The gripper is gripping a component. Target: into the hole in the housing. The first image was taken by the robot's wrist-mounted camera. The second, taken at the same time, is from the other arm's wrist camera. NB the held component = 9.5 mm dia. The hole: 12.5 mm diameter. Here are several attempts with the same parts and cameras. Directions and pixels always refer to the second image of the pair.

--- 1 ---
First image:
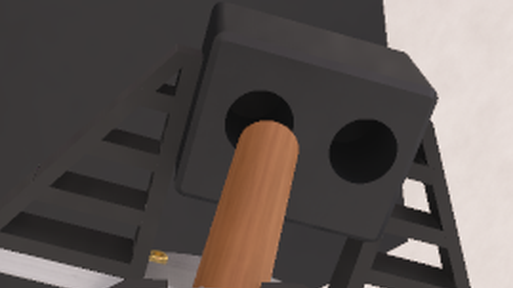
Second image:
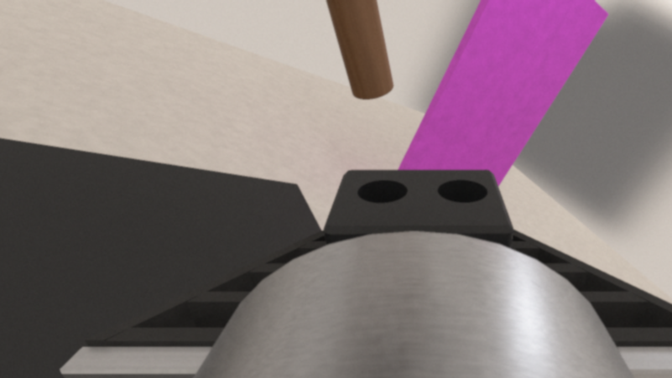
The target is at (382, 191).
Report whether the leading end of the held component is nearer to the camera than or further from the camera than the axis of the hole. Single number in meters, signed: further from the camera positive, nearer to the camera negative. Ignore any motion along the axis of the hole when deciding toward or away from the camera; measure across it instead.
0.0040
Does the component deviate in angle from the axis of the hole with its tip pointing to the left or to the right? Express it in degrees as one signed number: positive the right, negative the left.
9
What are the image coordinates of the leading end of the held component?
(372, 88)
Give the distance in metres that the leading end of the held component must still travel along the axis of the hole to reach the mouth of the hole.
0.0236 m

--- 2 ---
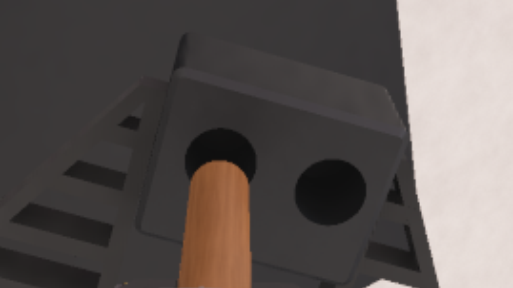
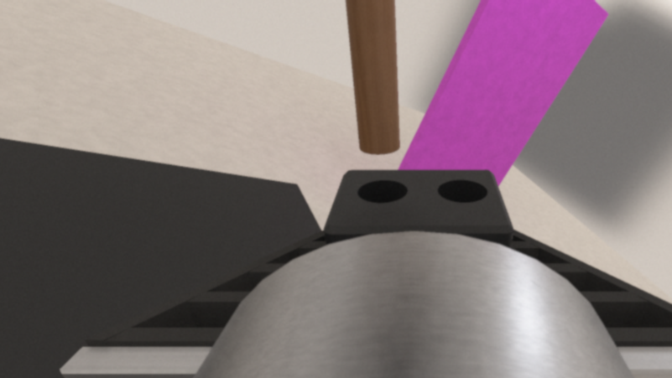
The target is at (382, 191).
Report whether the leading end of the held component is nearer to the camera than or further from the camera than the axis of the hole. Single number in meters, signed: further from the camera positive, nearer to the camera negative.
0.0000
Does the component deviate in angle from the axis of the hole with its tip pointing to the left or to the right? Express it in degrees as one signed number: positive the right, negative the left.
0
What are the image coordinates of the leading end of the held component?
(379, 147)
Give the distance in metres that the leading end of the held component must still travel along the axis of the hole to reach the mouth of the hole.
0.0114 m

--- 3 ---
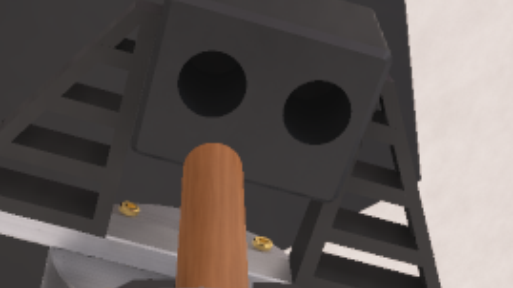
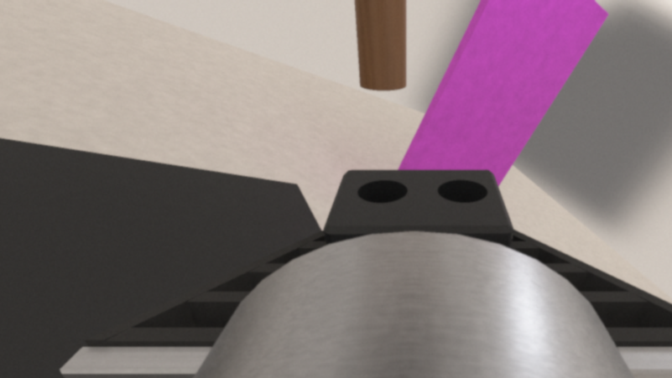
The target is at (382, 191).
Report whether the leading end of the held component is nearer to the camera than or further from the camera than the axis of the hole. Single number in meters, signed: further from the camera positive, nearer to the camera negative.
-0.0041
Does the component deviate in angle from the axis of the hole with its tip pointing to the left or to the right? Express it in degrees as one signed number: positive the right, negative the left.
-1
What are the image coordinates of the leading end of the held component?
(383, 85)
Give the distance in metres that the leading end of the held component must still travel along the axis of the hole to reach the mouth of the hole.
0.0261 m

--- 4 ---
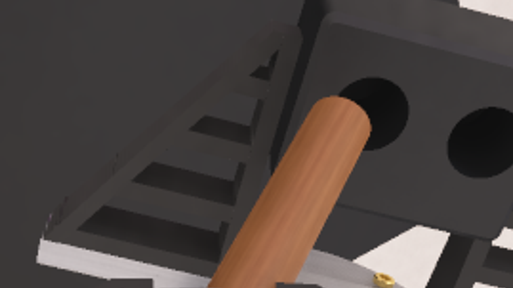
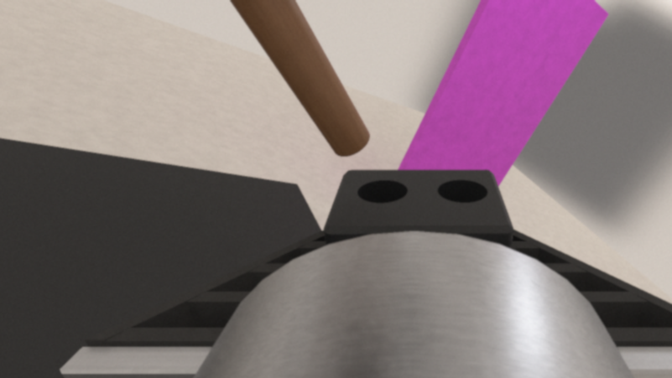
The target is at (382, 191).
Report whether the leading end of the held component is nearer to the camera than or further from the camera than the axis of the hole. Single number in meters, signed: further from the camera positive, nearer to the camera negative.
0.0028
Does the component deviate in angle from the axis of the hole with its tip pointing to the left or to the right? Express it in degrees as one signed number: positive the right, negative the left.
21
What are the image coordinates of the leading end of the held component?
(351, 141)
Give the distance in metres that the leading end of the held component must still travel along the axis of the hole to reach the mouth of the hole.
0.0121 m

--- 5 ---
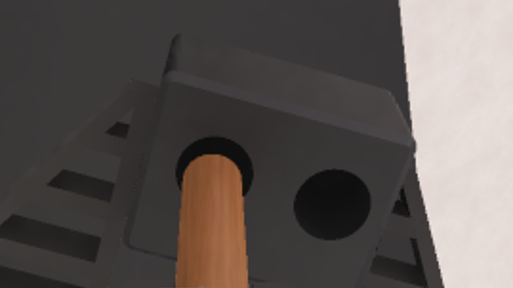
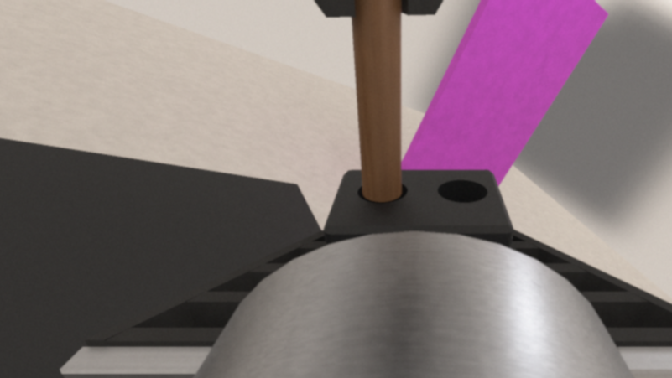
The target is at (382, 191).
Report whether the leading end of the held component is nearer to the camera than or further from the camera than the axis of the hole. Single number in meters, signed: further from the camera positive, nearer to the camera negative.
-0.0013
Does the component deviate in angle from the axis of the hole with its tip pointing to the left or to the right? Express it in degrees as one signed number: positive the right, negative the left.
-2
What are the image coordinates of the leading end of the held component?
(382, 192)
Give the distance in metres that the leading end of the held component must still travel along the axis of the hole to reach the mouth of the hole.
0.0003 m

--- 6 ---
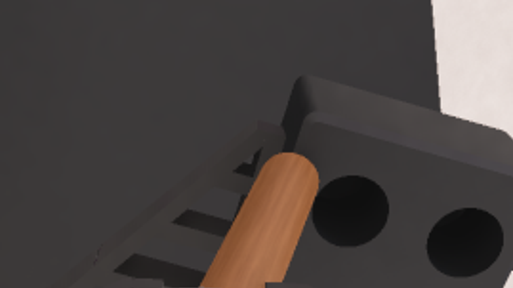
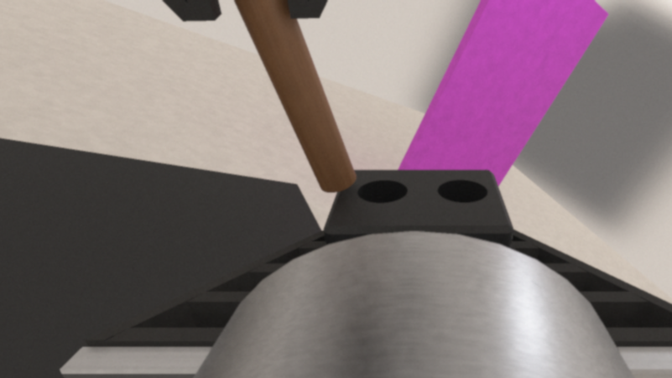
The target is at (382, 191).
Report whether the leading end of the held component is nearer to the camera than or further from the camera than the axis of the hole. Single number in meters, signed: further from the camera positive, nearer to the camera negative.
0.0046
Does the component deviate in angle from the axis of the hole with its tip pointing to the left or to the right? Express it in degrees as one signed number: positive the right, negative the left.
13
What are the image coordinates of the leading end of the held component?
(338, 181)
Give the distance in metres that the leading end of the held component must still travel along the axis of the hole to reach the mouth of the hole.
0.0013 m
